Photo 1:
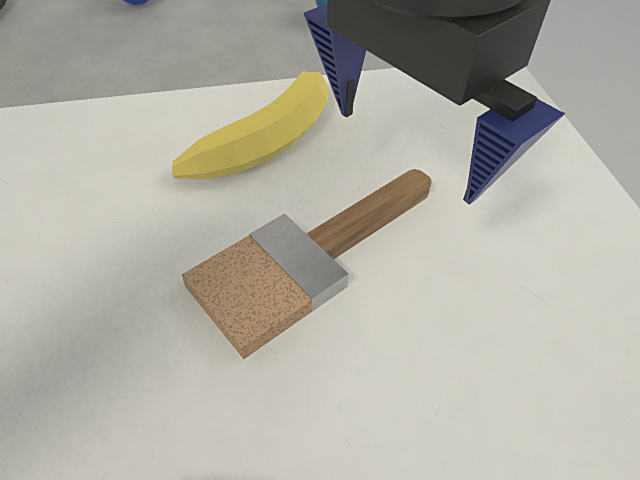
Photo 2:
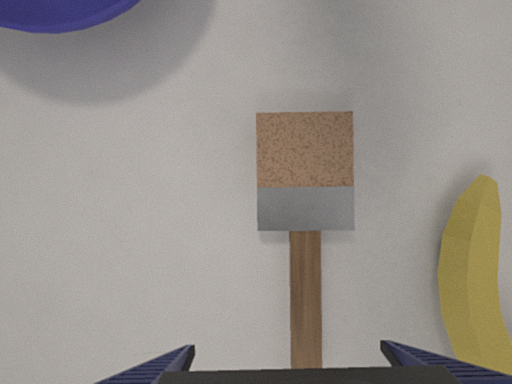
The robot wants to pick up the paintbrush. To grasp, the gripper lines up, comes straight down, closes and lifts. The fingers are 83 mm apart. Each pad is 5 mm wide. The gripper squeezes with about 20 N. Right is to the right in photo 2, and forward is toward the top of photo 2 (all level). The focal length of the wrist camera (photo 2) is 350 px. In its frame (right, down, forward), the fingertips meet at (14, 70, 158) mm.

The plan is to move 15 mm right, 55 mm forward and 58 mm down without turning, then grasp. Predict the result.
It's held firmly, and lifts cleanly.

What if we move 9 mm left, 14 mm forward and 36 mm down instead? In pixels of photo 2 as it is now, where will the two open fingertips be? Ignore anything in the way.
(191, 294) and (341, 290)

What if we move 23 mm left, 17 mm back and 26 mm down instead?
(161, 360) and (319, 356)
